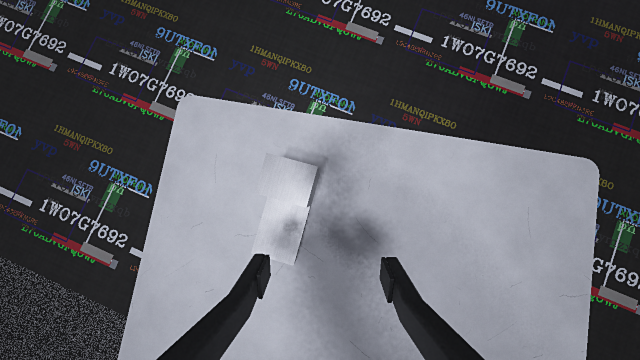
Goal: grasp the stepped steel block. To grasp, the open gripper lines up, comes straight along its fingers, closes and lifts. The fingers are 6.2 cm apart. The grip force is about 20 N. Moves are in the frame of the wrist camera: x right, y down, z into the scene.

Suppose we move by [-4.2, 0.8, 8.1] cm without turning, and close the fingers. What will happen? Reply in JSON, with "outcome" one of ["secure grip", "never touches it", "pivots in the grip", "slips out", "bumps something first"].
{"outcome": "never touches it"}
